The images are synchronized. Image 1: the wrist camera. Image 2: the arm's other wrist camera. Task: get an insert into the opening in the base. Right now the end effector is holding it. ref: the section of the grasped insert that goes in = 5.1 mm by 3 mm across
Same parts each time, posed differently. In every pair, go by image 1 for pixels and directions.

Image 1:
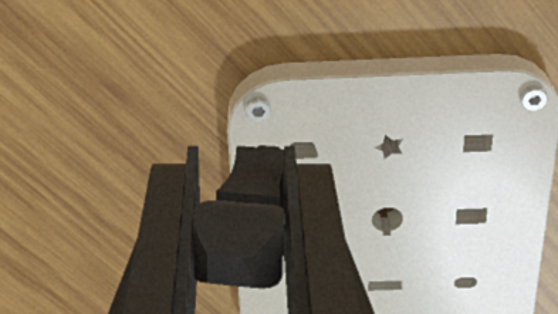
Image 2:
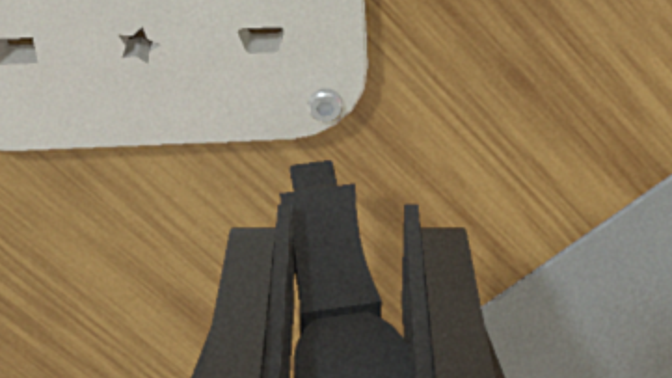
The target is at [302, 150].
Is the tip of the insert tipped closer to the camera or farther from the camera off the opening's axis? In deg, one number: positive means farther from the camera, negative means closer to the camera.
15
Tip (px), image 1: [269, 154]
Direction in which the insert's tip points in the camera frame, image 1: [0.17, -0.20, 0.96]

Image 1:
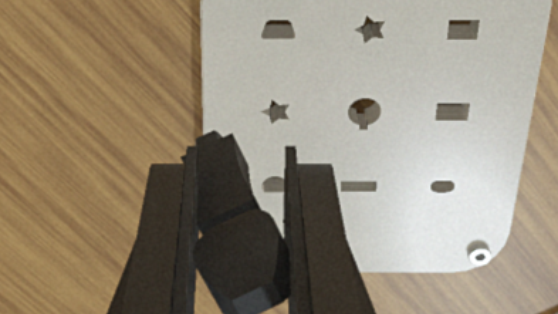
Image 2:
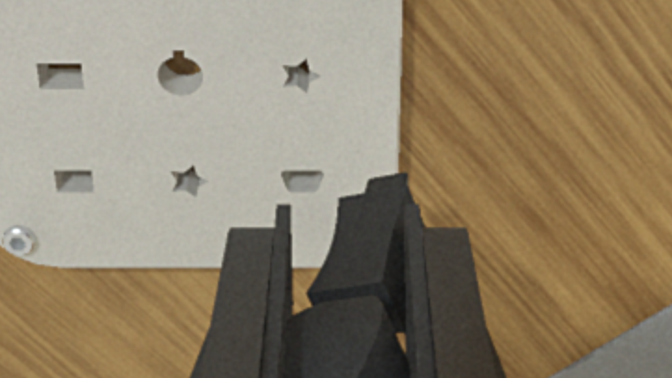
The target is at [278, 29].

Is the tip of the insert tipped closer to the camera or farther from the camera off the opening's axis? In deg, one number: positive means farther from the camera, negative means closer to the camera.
2
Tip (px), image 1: [208, 140]
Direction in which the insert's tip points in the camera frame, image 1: [-0.21, -0.39, 0.90]

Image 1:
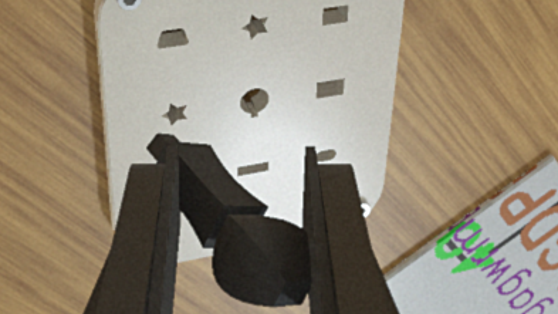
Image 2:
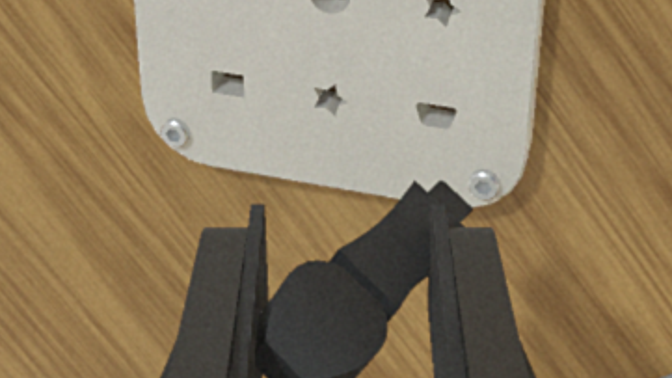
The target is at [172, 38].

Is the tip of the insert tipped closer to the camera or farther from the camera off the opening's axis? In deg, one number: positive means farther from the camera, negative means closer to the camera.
-6
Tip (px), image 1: [161, 141]
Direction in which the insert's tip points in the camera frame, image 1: [-0.55, -0.42, 0.72]
